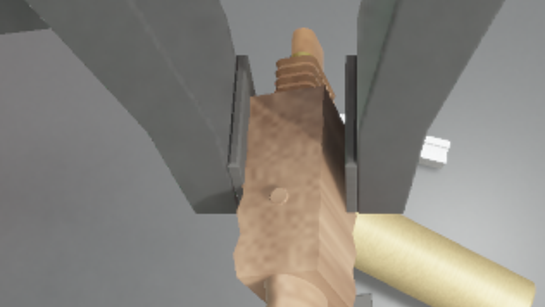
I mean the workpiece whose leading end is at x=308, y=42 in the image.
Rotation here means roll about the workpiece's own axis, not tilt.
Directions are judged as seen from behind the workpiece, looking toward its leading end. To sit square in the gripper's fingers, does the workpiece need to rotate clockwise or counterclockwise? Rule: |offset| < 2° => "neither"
clockwise
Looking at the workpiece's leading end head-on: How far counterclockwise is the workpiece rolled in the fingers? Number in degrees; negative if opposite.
-15
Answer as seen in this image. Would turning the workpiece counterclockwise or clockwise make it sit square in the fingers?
clockwise
